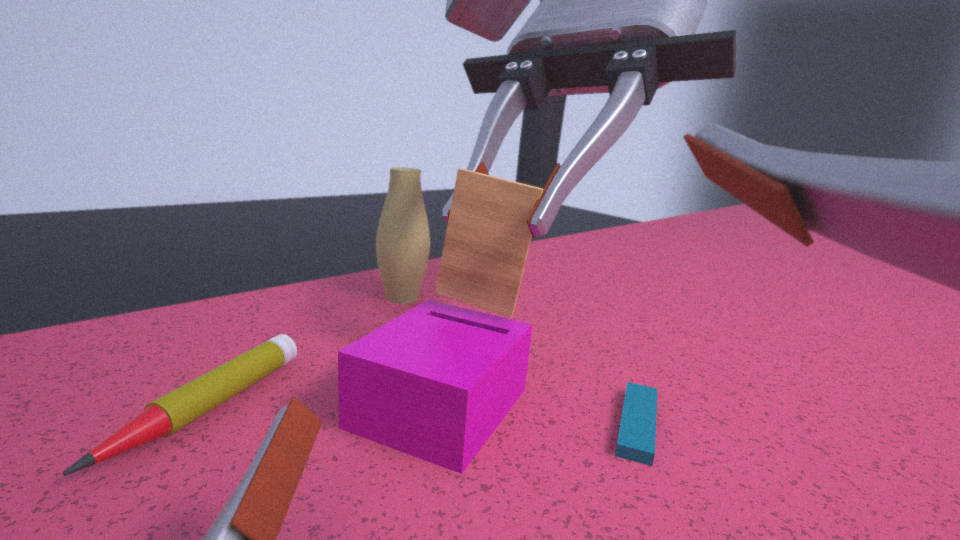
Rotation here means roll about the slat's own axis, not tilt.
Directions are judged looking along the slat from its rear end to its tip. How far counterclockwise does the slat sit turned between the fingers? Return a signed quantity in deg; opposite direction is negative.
+15

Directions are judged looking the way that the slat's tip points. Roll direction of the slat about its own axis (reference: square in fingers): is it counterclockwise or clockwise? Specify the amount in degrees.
counterclockwise, 15 degrees

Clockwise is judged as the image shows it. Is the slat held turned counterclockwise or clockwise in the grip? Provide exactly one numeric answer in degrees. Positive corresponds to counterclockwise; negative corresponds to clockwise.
+15

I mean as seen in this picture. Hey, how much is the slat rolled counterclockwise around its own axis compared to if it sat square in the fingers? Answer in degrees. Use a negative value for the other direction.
+15
